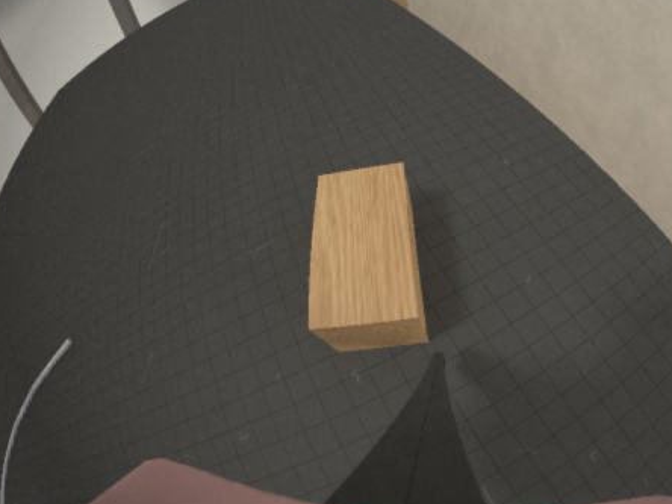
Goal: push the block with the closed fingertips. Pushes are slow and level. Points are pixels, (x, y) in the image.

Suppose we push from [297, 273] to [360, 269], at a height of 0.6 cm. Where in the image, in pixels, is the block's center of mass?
[368, 256]

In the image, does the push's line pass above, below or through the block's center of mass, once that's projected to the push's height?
Through it

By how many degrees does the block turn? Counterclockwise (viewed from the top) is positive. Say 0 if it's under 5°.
0
